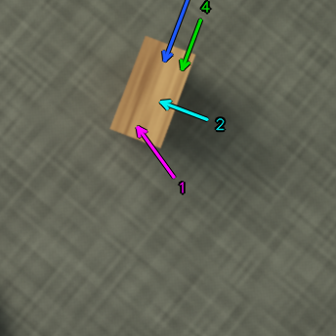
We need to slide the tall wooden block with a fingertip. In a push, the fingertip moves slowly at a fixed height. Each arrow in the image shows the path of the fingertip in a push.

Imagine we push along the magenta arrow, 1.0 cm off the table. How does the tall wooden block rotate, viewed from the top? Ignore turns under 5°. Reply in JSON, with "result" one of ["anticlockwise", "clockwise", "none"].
{"result": "clockwise"}
